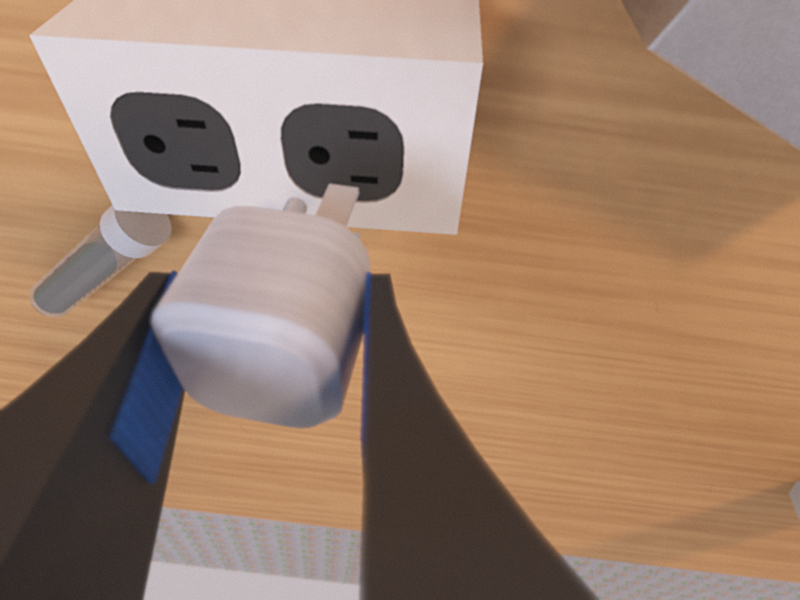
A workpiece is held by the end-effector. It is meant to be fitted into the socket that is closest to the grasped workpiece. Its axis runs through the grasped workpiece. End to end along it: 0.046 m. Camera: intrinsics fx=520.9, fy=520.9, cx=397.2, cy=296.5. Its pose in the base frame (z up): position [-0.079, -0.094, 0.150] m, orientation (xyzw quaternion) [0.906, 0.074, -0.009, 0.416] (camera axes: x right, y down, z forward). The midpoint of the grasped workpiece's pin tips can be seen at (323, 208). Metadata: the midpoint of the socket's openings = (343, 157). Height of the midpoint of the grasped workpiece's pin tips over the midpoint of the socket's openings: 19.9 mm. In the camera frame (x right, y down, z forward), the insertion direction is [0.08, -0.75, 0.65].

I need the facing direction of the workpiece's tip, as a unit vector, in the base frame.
[0.11, 0.01, -0.99]
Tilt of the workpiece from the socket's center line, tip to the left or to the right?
Right
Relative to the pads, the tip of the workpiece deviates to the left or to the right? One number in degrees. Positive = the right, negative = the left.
11.5
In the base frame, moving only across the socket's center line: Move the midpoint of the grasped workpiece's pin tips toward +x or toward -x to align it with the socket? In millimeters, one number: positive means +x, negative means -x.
1.4
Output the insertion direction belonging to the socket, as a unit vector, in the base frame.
[0.00, 0.00, -1.00]
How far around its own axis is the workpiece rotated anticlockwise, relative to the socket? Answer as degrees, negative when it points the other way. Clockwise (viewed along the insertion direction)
0.0
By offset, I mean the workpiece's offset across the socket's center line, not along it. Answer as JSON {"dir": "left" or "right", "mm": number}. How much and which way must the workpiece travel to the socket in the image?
{"dir": "right", "mm": 1.4}
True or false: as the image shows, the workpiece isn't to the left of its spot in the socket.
False
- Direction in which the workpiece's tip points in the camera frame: [0.18, -0.74, 0.65]
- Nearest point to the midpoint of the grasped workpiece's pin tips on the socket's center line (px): (329, 208)
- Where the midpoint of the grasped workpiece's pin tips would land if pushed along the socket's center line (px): (337, 156)
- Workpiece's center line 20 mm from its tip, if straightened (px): (305, 273)
